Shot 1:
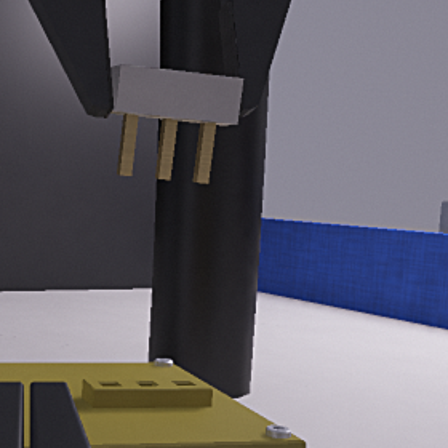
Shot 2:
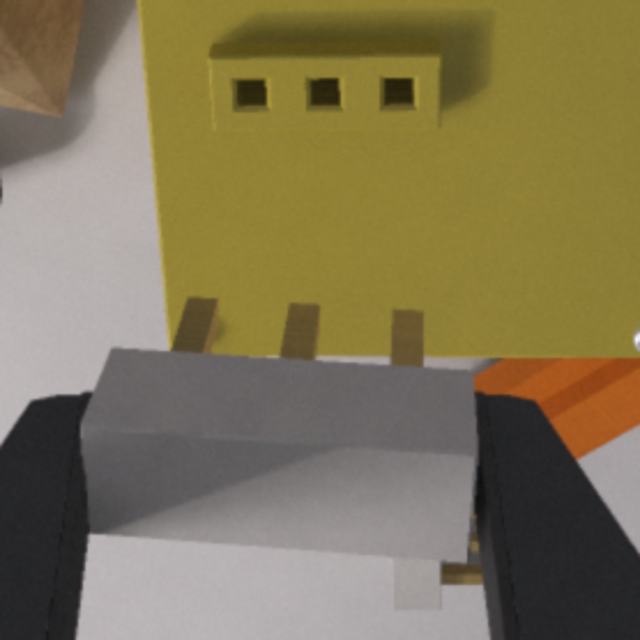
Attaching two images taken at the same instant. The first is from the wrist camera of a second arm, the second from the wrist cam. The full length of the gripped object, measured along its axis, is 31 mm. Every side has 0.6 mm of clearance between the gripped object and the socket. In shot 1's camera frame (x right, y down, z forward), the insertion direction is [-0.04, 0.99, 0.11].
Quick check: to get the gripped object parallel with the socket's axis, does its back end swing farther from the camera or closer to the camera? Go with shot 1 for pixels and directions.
Farther
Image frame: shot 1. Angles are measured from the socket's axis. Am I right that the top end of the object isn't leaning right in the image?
No
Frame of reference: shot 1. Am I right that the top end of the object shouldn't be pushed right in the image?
Yes
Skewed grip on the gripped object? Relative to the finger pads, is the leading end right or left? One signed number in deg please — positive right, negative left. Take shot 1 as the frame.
-6
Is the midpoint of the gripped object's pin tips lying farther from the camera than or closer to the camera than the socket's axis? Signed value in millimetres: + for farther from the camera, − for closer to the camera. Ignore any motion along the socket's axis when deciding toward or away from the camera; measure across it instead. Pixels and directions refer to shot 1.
0
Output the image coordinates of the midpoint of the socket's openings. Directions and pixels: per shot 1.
(147, 383)
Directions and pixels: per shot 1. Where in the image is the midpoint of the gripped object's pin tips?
(162, 179)
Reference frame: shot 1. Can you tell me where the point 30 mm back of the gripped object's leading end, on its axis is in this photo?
(175, 76)
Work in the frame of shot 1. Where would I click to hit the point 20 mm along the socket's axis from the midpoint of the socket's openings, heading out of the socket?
(150, 319)
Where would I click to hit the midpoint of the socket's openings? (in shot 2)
(325, 93)
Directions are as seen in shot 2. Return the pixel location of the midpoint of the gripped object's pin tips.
(304, 316)
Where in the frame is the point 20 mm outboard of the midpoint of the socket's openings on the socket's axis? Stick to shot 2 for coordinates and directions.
(321, 151)
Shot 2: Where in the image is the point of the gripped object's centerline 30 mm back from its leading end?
(277, 487)
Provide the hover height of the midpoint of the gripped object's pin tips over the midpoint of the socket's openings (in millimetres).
63 mm
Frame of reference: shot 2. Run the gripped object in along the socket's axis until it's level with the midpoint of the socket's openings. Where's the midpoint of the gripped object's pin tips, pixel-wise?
(319, 91)
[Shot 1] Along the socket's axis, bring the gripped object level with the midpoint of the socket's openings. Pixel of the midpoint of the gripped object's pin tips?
(150, 383)
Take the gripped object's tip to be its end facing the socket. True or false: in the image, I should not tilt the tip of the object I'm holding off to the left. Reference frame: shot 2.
False
